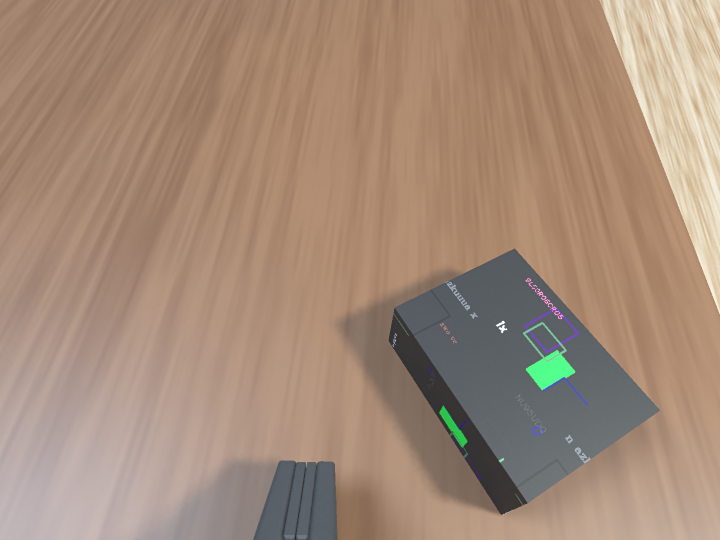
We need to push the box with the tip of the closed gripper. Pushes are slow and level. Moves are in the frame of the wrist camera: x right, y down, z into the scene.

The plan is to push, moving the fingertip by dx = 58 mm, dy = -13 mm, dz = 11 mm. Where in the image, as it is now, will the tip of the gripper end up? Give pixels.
(515, 424)

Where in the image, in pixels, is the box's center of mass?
(508, 371)

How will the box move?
It slides, and turns counterclockwise by about 25° (seen from above).
